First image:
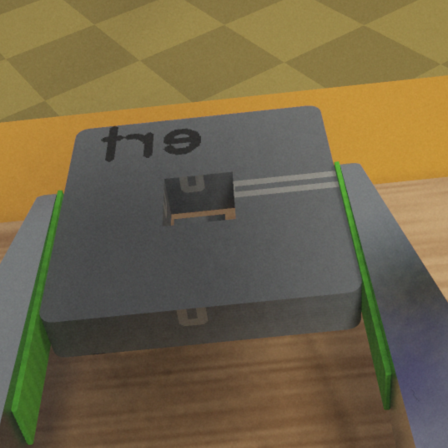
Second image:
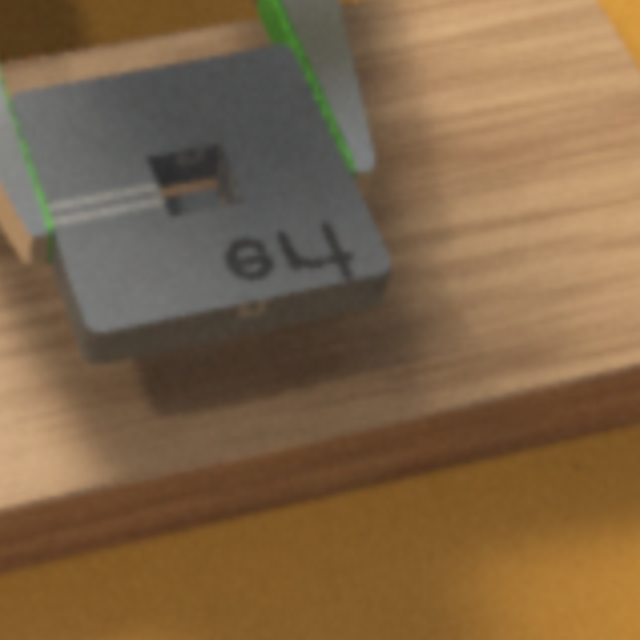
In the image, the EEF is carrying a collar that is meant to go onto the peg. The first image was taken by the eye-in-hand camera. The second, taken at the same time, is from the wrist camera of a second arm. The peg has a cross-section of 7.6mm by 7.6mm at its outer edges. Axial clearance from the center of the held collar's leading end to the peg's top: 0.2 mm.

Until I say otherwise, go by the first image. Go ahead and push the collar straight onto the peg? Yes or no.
Yes. It's lined up and straight, so guide it straight on.

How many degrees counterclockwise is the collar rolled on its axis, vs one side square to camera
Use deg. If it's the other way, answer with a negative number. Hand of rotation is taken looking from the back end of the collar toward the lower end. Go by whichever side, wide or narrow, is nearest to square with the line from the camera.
-6

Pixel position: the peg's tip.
(199, 234)

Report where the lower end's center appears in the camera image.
(204, 234)

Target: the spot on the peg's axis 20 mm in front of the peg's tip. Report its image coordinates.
(180, 122)

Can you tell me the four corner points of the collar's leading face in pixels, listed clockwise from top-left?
(86, 163), (320, 139), (364, 329), (51, 360)

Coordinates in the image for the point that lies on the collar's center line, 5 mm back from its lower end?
(200, 208)

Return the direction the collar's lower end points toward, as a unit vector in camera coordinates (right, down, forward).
[0.10, 0.80, 0.59]

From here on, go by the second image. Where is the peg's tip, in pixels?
(197, 215)

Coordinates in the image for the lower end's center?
(191, 214)

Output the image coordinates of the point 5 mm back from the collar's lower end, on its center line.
(194, 189)

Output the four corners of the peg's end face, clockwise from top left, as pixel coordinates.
(159, 198), (216, 187), (235, 233), (177, 244)

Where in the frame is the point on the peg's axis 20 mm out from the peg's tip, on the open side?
(210, 111)

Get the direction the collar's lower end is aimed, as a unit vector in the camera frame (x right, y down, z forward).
[-0.06, 0.73, 0.68]

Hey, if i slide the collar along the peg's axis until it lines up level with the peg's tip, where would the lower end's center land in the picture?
(191, 215)

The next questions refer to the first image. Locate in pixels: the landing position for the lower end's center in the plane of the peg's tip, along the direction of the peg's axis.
(204, 235)
